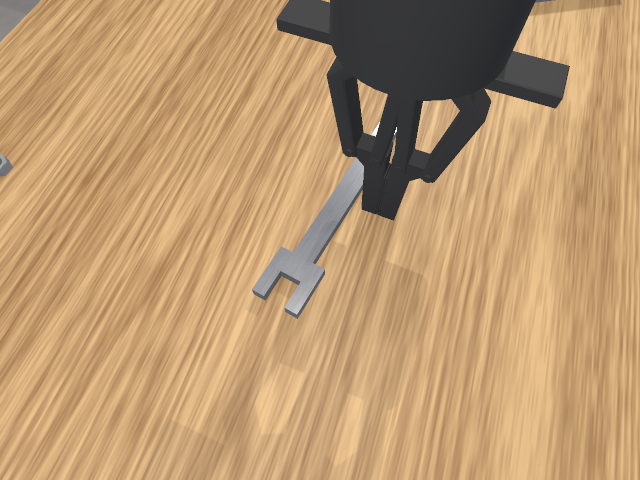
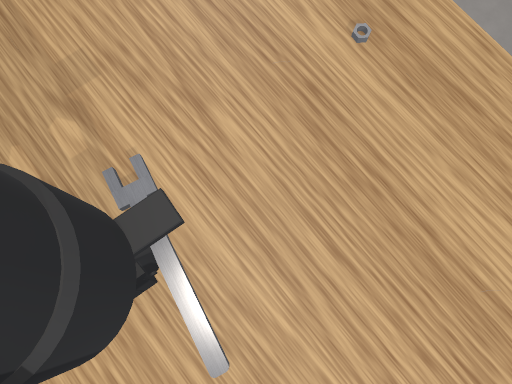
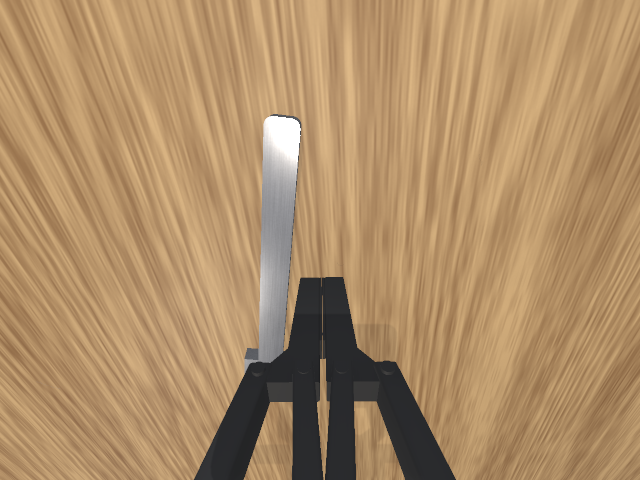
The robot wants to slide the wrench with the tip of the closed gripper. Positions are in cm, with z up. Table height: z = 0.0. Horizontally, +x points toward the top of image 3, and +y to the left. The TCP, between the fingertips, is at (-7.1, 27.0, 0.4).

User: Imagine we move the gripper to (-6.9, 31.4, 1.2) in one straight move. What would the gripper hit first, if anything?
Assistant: The wrench

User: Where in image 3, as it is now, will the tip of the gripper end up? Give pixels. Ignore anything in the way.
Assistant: (228, 291)

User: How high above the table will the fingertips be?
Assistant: 1.2 cm
